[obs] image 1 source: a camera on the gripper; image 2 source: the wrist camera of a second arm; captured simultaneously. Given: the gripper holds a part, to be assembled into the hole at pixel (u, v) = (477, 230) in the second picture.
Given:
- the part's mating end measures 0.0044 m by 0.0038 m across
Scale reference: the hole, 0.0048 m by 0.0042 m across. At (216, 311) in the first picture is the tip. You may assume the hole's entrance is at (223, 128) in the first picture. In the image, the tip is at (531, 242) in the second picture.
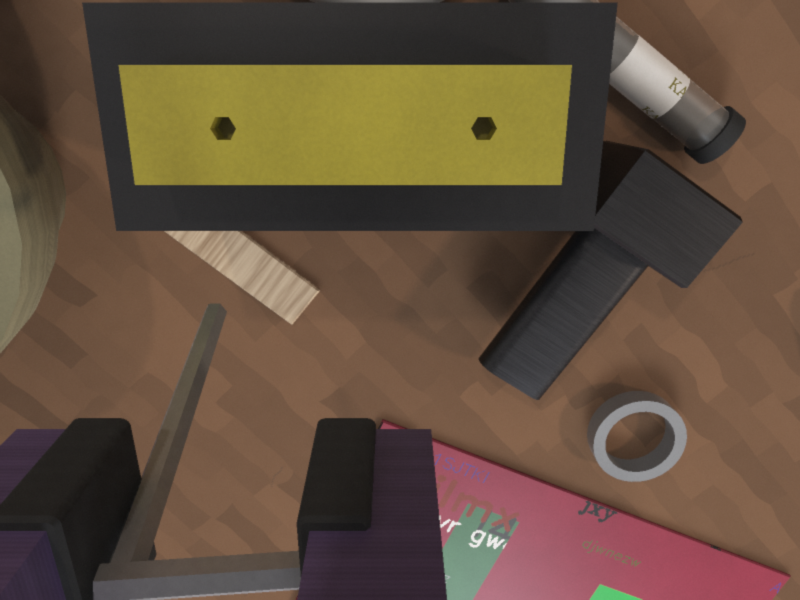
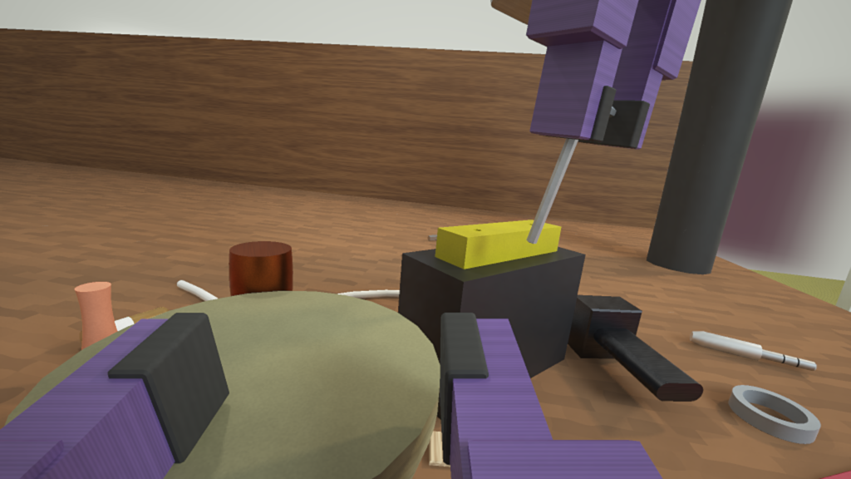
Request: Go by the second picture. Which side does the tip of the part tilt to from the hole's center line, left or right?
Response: left

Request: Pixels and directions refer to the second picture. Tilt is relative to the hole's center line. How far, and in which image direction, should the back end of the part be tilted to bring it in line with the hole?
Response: 11° to the left

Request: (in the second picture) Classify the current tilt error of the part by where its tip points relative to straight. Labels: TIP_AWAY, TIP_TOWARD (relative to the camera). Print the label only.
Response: TIP_AWAY

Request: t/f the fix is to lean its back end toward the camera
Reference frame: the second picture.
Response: false

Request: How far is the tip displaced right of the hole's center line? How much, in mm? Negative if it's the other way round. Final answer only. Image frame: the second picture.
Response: +25.5

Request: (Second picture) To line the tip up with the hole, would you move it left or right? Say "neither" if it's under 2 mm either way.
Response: left

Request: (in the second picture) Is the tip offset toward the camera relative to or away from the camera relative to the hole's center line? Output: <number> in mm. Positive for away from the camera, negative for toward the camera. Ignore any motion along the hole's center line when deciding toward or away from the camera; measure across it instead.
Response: -24.4

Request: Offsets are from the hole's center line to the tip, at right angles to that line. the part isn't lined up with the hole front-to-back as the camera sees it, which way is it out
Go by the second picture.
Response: forward, toward the camera
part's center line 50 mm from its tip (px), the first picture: (145, 512)
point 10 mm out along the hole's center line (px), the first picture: (206, 131)
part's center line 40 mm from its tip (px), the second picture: (567, 151)
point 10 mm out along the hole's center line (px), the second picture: (479, 211)
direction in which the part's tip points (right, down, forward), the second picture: [-0.27, 0.91, 0.32]
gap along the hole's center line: 2.7 mm
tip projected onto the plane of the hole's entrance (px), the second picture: (530, 248)
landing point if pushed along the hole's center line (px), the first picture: (219, 306)
